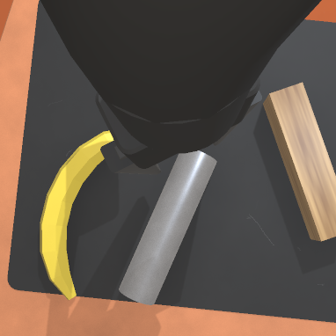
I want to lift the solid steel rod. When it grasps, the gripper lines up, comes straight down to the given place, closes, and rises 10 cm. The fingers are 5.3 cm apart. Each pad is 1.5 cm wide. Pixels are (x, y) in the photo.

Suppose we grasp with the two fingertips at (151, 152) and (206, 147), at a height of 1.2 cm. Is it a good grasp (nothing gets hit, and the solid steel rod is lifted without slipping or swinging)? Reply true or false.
false
